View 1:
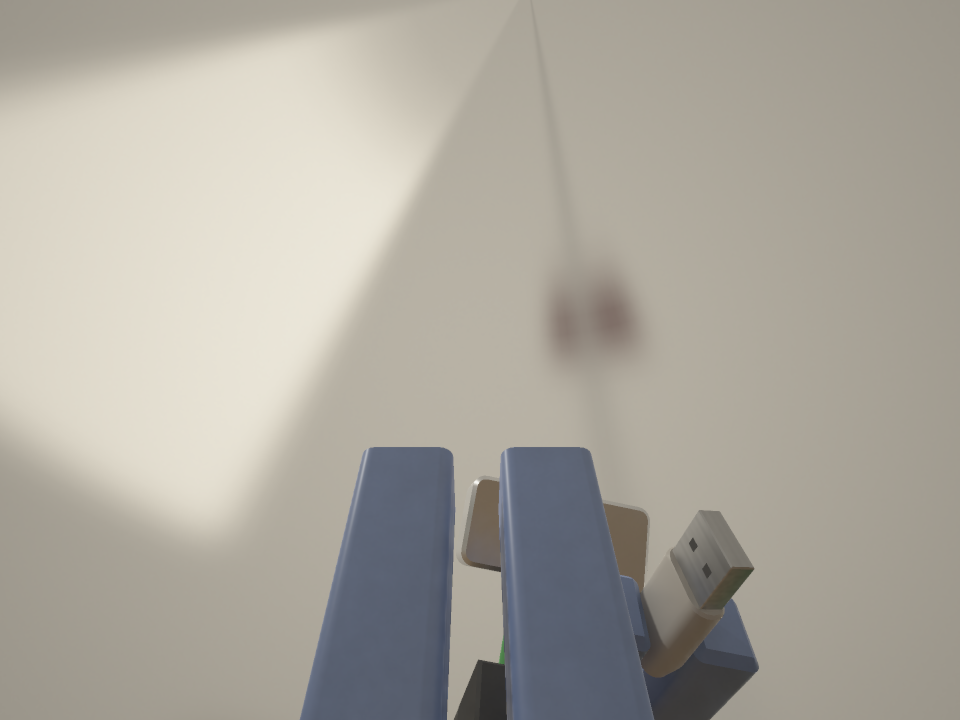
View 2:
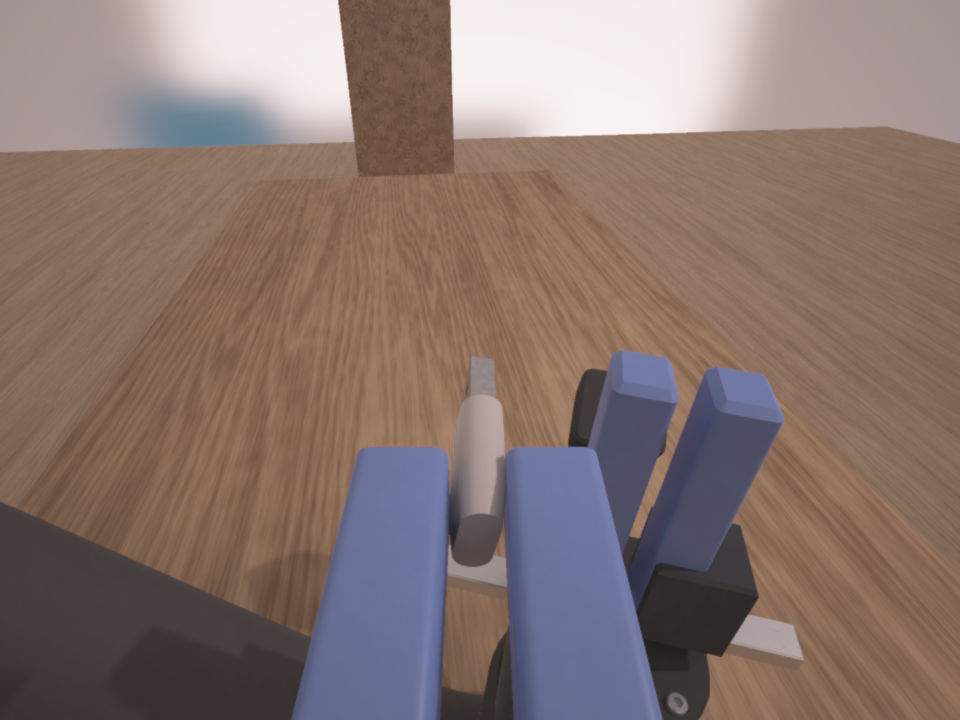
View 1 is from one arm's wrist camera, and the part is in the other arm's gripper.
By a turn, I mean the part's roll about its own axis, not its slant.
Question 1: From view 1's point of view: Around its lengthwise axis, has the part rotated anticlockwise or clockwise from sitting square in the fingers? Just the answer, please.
Anticlockwise
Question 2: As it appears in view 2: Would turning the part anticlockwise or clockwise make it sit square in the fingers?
Anticlockwise
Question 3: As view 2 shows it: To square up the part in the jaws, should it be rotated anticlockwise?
Yes
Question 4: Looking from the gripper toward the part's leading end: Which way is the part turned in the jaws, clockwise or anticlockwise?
Clockwise
